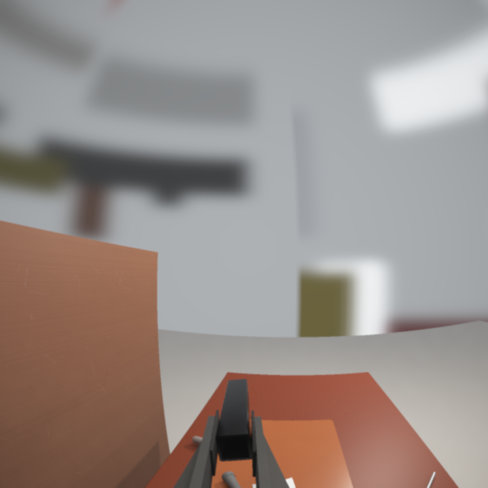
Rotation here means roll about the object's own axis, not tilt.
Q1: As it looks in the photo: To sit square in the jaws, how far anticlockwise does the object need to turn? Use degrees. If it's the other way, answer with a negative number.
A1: -7
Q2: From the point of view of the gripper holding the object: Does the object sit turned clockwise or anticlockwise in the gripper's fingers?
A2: anticlockwise
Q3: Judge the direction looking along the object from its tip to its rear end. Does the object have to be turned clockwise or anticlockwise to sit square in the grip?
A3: anticlockwise
